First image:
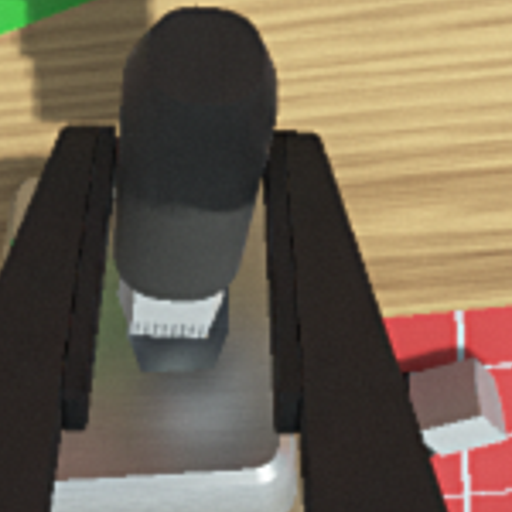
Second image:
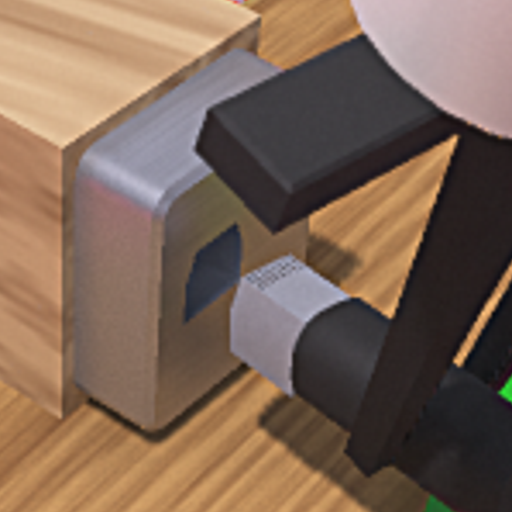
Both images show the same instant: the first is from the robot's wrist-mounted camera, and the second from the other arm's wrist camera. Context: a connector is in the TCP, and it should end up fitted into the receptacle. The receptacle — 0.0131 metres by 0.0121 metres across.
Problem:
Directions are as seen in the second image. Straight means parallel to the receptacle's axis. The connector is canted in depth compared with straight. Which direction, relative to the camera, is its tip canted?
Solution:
Away from the camera
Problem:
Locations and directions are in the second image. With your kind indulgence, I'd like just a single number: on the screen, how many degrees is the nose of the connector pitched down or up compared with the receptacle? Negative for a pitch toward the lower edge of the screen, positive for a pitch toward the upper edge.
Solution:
+5°
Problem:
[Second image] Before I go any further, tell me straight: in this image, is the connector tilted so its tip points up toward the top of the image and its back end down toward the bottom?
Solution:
Yes
